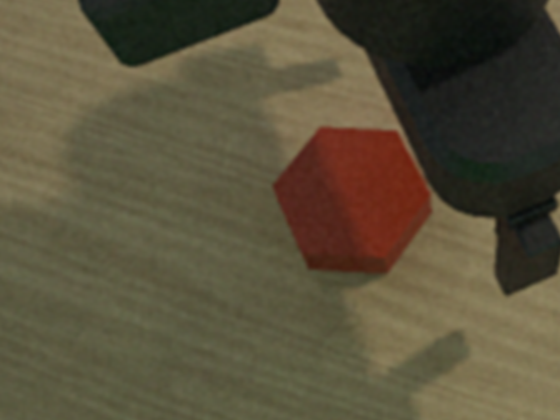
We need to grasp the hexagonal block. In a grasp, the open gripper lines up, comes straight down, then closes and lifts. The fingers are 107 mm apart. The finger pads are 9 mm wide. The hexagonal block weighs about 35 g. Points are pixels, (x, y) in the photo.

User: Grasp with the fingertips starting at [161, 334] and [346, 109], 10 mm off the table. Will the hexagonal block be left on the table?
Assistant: Yes
